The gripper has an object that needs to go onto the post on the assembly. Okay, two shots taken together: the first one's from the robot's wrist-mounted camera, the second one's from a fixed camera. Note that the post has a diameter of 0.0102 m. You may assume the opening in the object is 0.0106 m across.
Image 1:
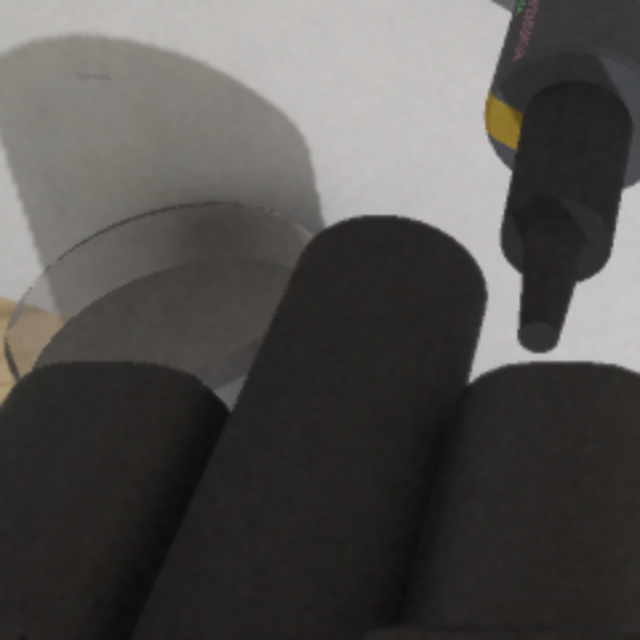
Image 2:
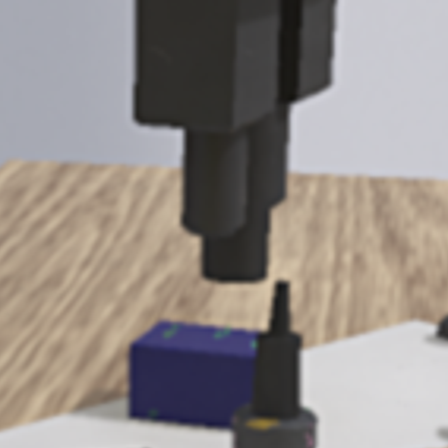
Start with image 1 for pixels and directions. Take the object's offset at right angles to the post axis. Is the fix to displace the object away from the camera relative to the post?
Yes

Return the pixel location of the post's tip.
(538, 338)

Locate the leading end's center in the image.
(393, 286)

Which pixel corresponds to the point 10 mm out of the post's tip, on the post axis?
(518, 444)

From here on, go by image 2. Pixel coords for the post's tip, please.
(282, 281)

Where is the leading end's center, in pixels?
(234, 276)

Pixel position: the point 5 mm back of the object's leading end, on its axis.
(235, 251)

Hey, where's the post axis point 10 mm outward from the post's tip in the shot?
(284, 231)

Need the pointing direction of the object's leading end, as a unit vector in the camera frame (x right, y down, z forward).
[-0.02, 0.92, 0.39]

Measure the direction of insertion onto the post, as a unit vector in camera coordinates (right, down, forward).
[-0.02, 0.92, 0.39]

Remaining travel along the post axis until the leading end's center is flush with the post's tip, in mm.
2.2 mm

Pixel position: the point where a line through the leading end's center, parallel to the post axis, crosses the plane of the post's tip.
(233, 288)

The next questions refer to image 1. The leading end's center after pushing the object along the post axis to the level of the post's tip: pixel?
(400, 265)
